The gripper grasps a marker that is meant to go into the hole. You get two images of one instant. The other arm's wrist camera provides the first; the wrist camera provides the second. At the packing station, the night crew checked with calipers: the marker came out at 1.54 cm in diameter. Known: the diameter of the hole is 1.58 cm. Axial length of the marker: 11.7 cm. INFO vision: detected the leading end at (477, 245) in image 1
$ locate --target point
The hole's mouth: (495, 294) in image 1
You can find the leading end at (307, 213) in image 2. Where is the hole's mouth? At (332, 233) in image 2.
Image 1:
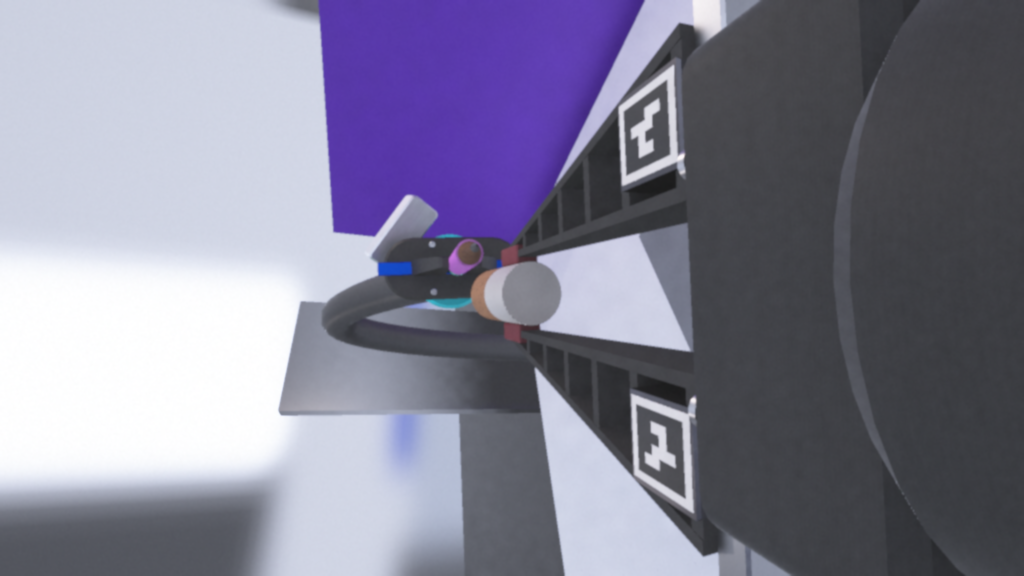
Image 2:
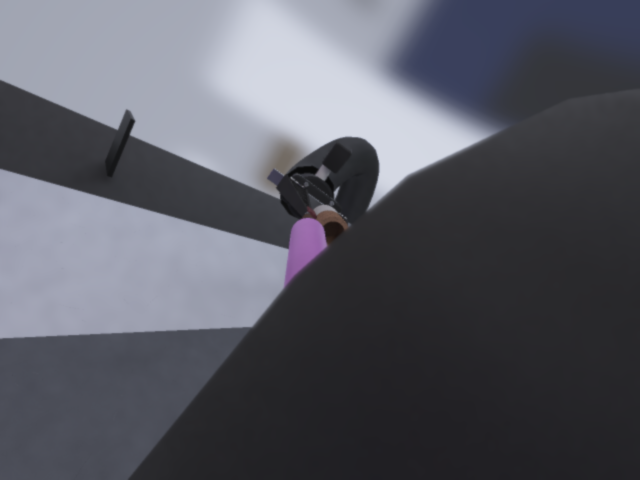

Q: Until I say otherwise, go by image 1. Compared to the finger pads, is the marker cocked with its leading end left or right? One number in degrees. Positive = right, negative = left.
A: 0.0

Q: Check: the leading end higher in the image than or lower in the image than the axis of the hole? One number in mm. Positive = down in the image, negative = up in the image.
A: -24

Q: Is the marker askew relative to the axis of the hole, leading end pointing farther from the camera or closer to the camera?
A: Closer

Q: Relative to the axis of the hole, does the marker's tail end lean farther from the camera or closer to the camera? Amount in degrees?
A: 6.6° farther

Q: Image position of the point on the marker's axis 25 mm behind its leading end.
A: (471, 251)

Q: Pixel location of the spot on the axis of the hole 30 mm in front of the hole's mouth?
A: (478, 295)

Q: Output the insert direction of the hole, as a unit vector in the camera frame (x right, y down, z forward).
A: [0.32, -0.03, -0.95]

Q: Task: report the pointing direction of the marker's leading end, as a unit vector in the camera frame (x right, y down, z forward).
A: [0.21, -0.03, -0.98]

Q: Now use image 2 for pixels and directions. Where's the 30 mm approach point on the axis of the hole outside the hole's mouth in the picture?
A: (341, 247)

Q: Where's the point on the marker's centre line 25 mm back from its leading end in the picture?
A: (307, 228)

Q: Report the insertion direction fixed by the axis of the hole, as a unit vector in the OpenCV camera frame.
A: [-0.10, -0.27, 0.96]

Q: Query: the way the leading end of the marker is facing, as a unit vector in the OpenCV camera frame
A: [-0.04, -0.36, 0.93]

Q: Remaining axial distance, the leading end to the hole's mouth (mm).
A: 17 mm

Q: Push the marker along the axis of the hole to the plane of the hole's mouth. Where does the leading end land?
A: (305, 207)

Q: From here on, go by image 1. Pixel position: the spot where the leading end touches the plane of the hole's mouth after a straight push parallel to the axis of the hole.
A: (486, 240)

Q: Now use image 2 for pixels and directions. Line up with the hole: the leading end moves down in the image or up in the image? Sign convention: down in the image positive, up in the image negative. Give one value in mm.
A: 17

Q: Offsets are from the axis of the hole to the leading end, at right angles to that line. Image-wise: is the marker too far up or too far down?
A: Too far up
